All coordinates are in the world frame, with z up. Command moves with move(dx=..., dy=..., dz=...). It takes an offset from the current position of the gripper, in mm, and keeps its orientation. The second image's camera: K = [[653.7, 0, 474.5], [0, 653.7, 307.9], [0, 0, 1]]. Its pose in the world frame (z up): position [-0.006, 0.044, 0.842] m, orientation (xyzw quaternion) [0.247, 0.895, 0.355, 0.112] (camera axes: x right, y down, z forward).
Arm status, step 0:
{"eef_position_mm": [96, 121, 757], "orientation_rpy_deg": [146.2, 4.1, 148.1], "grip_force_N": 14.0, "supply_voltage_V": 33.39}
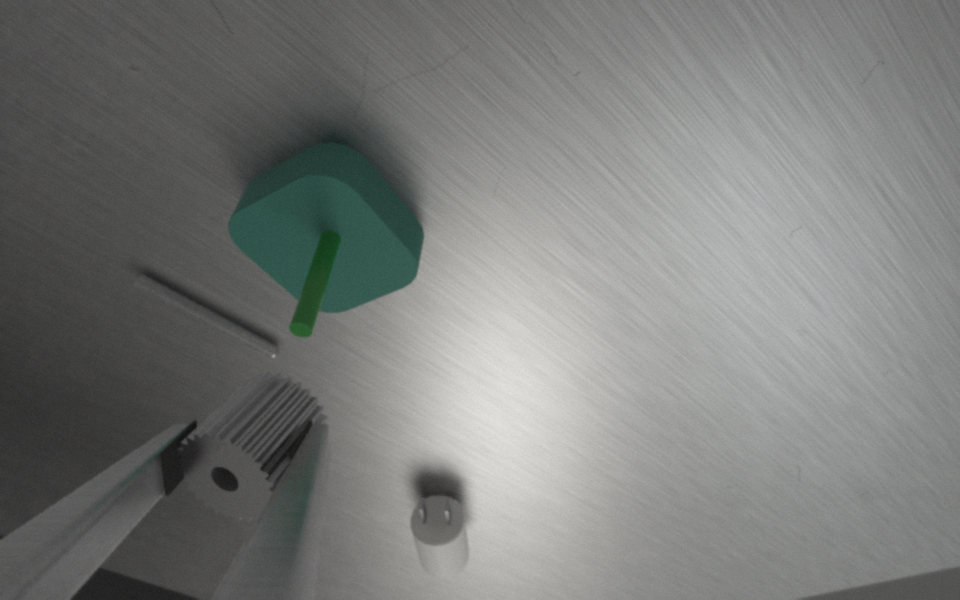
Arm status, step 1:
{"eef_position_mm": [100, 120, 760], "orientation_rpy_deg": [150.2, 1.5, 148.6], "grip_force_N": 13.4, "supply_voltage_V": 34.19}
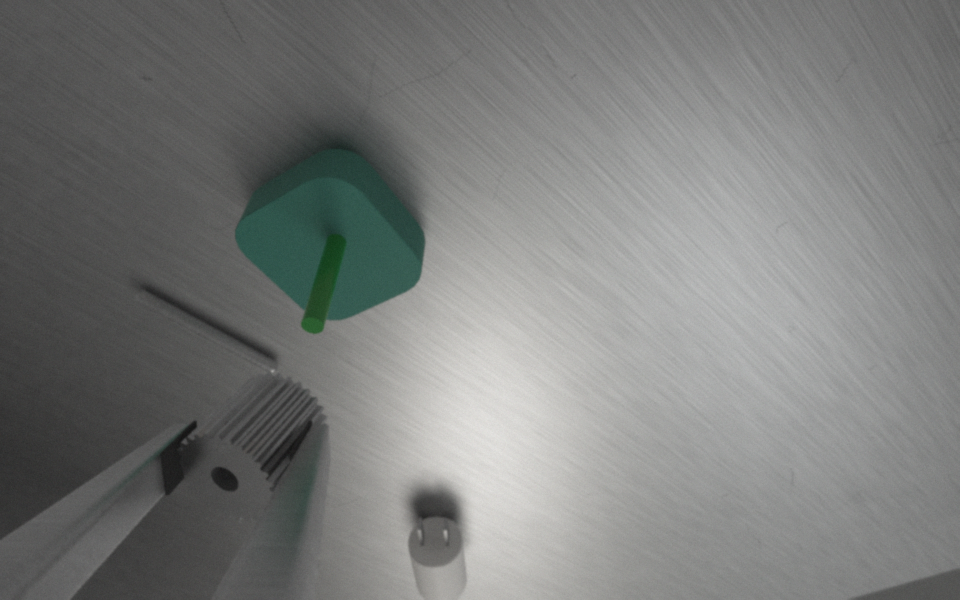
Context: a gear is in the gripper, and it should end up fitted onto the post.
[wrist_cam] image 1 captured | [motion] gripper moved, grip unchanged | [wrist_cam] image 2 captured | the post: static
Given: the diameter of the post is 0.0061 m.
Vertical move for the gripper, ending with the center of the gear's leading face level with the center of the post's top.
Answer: move(dx=0, dy=0, dz=-28)
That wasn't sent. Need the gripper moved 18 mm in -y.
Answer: move(dx=0, dy=-18, dz=0)
